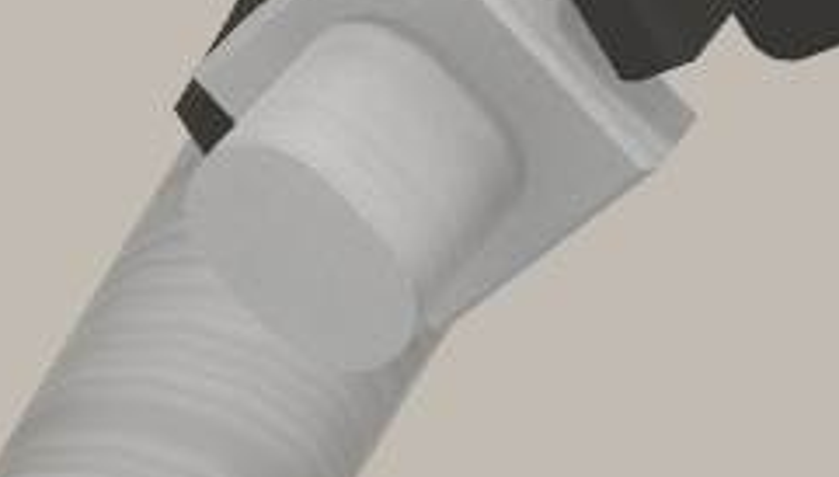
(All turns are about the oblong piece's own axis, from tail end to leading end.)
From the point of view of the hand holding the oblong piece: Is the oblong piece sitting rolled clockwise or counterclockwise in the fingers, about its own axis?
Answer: Clockwise
